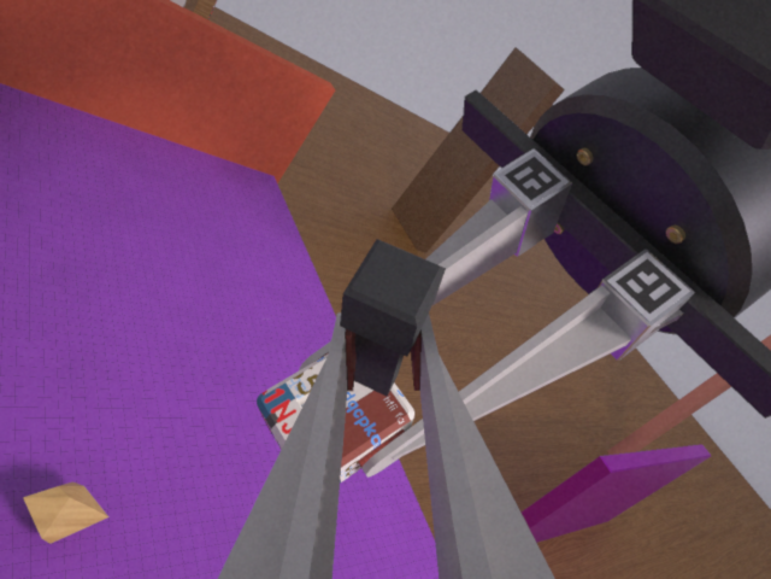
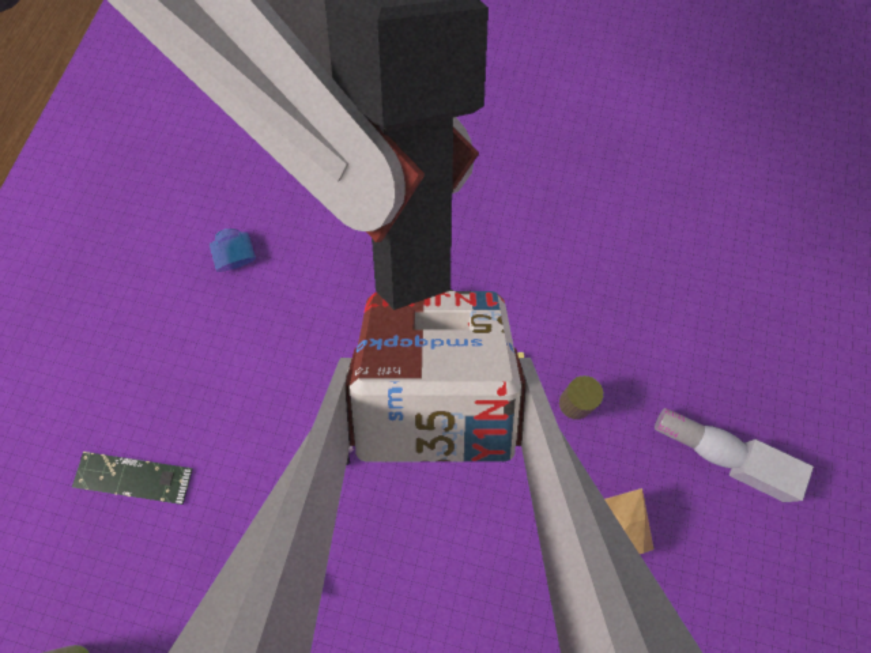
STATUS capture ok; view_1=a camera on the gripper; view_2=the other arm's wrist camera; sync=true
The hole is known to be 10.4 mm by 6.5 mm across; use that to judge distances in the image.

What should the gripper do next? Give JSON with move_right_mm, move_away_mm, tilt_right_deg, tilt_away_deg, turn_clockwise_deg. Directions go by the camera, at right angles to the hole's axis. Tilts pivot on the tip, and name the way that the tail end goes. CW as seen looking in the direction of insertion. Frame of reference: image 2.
{"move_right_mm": 5.0, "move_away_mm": 13.1, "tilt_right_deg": 0, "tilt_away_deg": 5, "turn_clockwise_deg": 31}

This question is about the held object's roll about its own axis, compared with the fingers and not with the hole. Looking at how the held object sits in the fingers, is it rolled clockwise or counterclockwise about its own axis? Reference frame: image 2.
clockwise
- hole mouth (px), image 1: (318, 409)
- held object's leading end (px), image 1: (373, 377)
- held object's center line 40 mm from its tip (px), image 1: (395, 280)
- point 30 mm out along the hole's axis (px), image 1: (309, 360)
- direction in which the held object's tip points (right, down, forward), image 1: [-0.12, 0.56, 0.82]
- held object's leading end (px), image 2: (413, 290)
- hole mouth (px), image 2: (442, 319)
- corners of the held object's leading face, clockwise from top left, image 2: (375, 290), (430, 272), (450, 290), (393, 310)
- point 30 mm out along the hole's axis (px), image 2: (444, 158)
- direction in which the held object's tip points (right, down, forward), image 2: [0.00, 0.80, 0.60]
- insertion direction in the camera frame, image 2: [0.00, 0.85, 0.53]
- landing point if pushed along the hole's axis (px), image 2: (414, 360)
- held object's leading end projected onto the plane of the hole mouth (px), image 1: (372, 396)

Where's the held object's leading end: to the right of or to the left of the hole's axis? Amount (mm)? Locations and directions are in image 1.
right, 13.8 mm

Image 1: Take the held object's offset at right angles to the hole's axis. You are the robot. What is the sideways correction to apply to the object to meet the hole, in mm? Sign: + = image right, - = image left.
-13.8 mm
